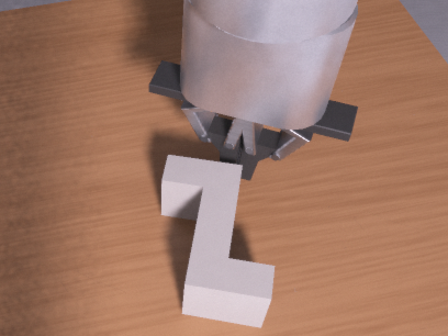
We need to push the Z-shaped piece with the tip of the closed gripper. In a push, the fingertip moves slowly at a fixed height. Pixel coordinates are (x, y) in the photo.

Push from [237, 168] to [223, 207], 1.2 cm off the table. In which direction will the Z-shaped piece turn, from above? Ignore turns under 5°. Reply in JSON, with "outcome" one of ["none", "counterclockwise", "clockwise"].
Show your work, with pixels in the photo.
In the photo, it goes mostly down.
The center of mass is at [212, 238]. Projected to the push's height, it's at [212, 243].
The push's line passes through the center of mass.
Pushing down, through the center of mass, slides it with almost no turn.
Answer: {"outcome": "none"}
